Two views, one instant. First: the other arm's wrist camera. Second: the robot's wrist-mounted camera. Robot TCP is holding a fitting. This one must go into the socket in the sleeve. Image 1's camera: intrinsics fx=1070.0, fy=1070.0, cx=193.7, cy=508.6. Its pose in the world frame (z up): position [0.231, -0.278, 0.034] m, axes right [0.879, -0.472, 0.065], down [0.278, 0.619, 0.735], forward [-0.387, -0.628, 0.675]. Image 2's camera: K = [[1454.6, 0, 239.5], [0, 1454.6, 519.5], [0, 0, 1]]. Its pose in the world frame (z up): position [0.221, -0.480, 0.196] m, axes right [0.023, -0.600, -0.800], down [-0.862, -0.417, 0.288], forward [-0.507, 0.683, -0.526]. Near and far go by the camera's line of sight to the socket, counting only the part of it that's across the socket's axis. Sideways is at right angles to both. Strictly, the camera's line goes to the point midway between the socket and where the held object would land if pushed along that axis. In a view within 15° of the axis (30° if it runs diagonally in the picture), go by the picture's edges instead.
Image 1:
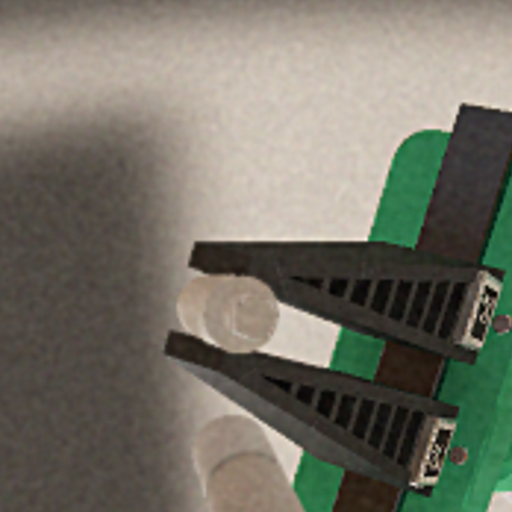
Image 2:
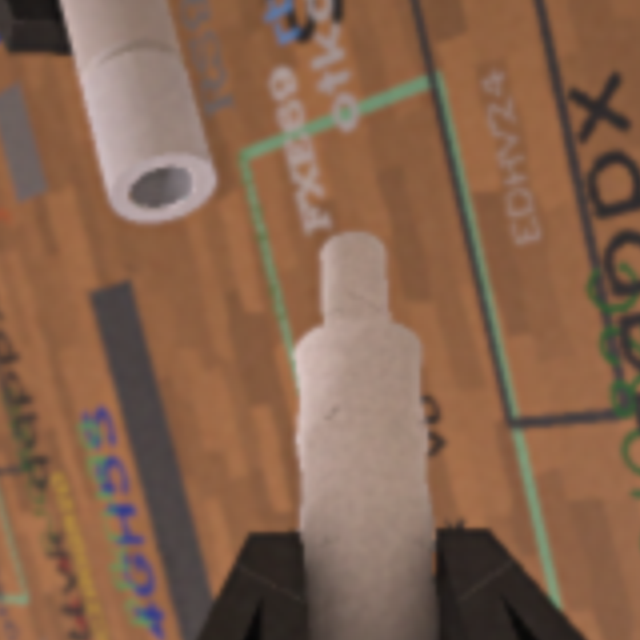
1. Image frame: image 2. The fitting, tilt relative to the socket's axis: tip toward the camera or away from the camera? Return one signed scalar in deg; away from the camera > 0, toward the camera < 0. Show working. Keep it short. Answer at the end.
If it were straight, the fitting would be seen about 59° from end-on
It's seen about 53° from end-on
Its back end leans 59 - 53 = 6° toward the camera, so its tip points away from the camera
Answer: 6
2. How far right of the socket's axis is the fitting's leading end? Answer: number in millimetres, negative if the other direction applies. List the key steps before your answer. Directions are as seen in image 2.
Tip at (352, 250), socket at (162, 189)
Gap along the axis ≈ 10.7 mm
Pushed straight in, it lands at (322, 154)
Its miss has a component of 163.0 px right
Scale that way ≈ 10.91 px/mm
Offset = 163.0 / 10.91 = 14.9 mm
Answer: 14.9
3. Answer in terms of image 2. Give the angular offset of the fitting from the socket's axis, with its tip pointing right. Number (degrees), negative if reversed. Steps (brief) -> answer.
Tip at (352, 250)
30 mm back along its center line: (367, 554)
If it were straight, that would be at (448, 554)
The difference has a component of 79.2 px left
At about 12.4 px/mm, that's 79.2 / 12.4 = 6.4 mm
Its back end leans asin(6.4 / 30) = 12° that way, so its tip points right
Answer: 12
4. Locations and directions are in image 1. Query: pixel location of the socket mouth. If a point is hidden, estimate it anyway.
(230, 450)
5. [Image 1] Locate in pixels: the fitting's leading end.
(255, 318)
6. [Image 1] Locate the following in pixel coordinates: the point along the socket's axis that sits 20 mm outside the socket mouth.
(209, 397)
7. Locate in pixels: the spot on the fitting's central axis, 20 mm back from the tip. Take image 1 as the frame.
(231, 312)
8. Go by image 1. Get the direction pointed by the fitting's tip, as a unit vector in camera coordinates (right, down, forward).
[0.13, 0.21, -0.97]
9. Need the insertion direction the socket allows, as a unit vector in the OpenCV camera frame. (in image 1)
[0.13, 0.44, -0.89]
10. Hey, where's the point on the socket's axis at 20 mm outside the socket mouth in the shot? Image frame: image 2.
(212, 376)
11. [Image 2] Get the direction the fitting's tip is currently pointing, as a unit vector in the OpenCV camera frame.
[-0.01, -0.90, 0.44]
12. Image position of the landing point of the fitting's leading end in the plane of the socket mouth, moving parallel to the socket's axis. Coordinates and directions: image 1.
(270, 342)
